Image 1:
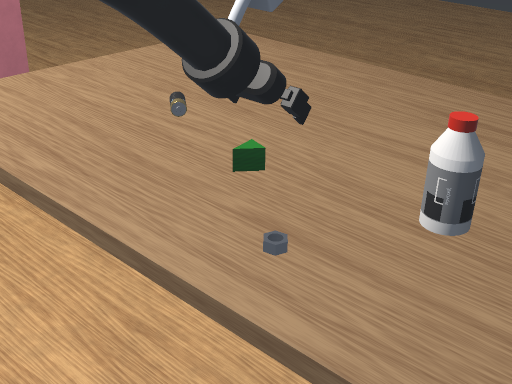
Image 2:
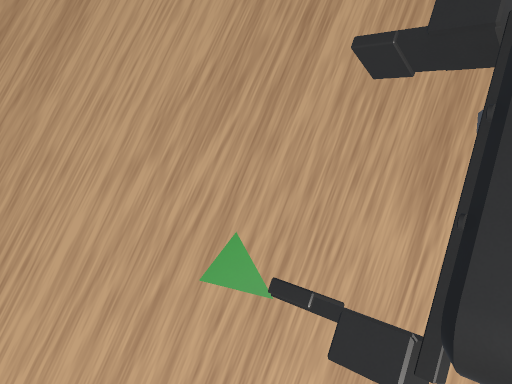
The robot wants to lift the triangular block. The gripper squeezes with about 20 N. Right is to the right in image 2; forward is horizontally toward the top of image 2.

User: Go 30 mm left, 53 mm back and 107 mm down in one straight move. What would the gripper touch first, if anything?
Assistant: The table
